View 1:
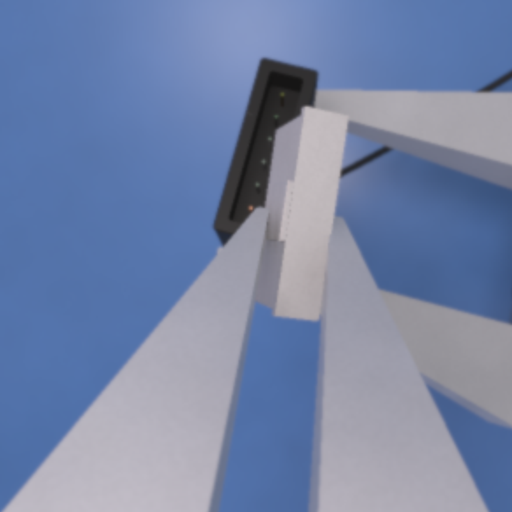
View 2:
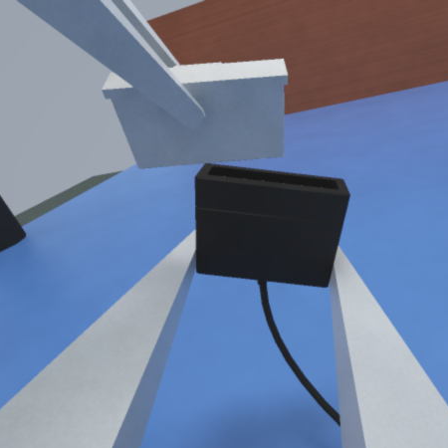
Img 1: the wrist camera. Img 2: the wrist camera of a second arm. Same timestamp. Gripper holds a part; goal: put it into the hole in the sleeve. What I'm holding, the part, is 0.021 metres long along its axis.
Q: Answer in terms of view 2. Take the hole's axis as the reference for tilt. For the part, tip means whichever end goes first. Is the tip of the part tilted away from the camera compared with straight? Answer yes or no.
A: yes
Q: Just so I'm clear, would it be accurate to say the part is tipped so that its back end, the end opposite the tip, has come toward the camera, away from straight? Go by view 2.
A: Yes
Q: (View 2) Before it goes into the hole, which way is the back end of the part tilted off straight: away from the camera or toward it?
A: The back end is tilted 18° toward the camera.
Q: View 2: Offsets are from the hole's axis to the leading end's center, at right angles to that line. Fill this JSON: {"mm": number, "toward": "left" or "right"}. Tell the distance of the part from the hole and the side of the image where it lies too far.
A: {"mm": 18, "toward": "left"}
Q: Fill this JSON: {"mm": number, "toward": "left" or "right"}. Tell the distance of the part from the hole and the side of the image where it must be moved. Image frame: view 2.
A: {"mm": 18, "toward": "right"}
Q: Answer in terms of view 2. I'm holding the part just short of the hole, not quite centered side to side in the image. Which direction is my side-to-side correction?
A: Rightward.
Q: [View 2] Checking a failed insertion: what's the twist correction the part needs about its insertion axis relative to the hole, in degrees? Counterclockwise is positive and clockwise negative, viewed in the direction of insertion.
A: -8°
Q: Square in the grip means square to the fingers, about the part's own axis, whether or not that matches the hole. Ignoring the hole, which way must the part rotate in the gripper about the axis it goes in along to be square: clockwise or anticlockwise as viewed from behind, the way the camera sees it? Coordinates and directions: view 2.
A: anticlockwise
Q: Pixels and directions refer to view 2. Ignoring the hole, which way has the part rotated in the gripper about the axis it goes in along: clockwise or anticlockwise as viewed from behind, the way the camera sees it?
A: clockwise
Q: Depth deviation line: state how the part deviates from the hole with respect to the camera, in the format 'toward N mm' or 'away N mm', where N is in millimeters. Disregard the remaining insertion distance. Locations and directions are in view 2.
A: toward 7 mm
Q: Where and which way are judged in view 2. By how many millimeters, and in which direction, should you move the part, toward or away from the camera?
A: 7 mm away from the camera
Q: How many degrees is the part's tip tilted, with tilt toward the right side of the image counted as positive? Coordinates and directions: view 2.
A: 9°
